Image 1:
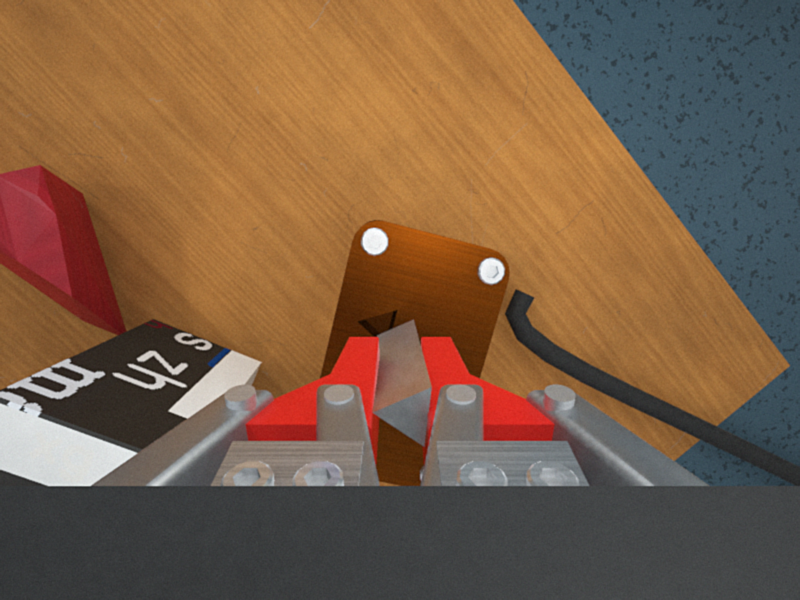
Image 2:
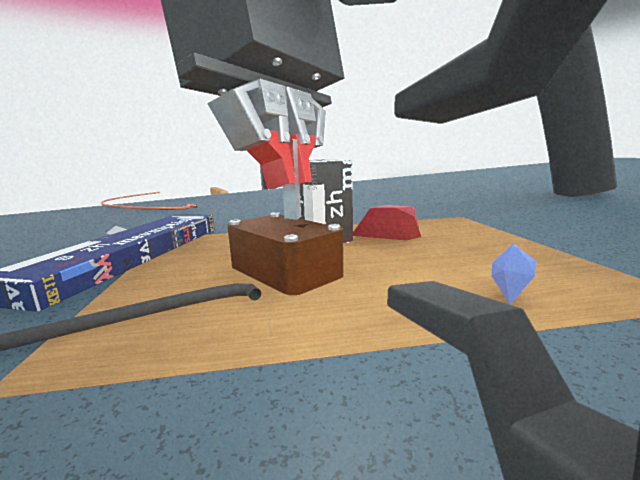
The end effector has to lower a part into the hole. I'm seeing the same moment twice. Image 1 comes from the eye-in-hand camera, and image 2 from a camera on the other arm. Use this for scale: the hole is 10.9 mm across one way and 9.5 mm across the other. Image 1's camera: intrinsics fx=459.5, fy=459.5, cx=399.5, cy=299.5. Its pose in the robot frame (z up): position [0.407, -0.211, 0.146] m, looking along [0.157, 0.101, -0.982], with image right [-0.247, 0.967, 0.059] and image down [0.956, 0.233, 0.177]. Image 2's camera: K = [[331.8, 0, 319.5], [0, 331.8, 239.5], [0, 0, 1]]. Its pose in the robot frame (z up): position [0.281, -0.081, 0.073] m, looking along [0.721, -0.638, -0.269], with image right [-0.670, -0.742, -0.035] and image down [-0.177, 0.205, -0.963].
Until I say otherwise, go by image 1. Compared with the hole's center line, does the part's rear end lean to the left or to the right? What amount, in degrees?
1 deg left
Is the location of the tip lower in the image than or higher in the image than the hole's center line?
Lower
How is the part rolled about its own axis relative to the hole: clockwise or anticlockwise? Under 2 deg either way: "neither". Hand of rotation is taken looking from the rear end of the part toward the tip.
Anticlockwise
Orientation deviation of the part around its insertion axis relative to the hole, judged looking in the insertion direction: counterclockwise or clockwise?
counterclockwise
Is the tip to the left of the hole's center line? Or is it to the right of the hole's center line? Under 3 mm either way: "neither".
Right
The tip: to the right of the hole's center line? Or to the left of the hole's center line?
Right
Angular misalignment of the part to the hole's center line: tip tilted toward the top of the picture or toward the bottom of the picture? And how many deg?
1 deg up
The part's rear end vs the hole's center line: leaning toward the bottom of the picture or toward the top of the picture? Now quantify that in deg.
1 deg down
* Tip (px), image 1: [399, 337]
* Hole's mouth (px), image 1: [380, 326]
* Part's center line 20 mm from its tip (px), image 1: [403, 364]
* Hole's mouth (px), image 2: [301, 225]
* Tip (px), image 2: [294, 218]
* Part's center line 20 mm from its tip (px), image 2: [292, 183]
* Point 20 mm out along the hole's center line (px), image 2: [299, 192]
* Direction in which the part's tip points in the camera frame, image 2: [0.04, 0.97, 0.24]
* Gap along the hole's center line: 5 mm
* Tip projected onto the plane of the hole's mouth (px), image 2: [294, 227]
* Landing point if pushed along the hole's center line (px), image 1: [398, 332]
